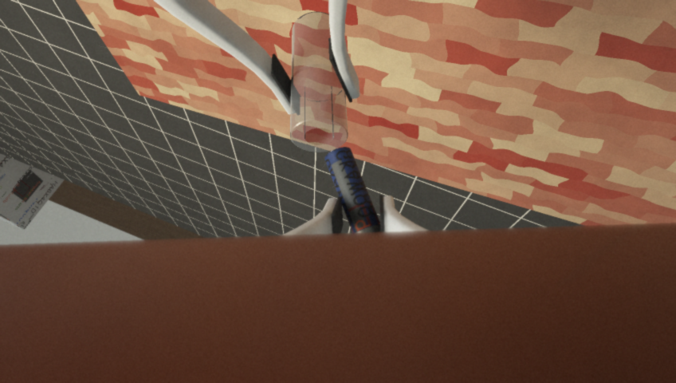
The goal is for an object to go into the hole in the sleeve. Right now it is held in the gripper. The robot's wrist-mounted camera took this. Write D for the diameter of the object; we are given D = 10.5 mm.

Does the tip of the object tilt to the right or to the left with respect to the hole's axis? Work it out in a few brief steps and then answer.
Tip at [337, 153]
30 mm back along its center line: [365, 226]
If it were straight, that would be at [340, 227]
The difference has a component of 25.9 px to the right
At about 2.87 px/mm, that's 25.9 / 2.87 = 9.0 mm
Its tail end leans asin(9.0 / 30) = 17° that way, so its tip points to the left
Answer: Left

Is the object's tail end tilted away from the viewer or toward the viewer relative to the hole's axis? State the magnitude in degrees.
9° away

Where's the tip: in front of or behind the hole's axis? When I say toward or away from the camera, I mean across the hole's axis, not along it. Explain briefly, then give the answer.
Tip at [337, 153], hole at [319, 136]
Gap along the axis ≈ 6.8 mm
Pushed straight in, it lands at [336, 138]
Its miss has a component of 2.3 px away from the viewer
Scale that way ≈ 1.52 px/mm
Offset = 2.3 / 1.52 = 1.5 mm
Answer: Behind

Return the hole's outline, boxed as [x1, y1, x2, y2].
[304, 128, 333, 145]

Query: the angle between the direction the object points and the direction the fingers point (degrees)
63

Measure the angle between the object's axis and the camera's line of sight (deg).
67

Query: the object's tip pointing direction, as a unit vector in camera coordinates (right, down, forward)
[-0.33, -0.89, 0.31]

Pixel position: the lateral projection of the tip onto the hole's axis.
[319, 151]
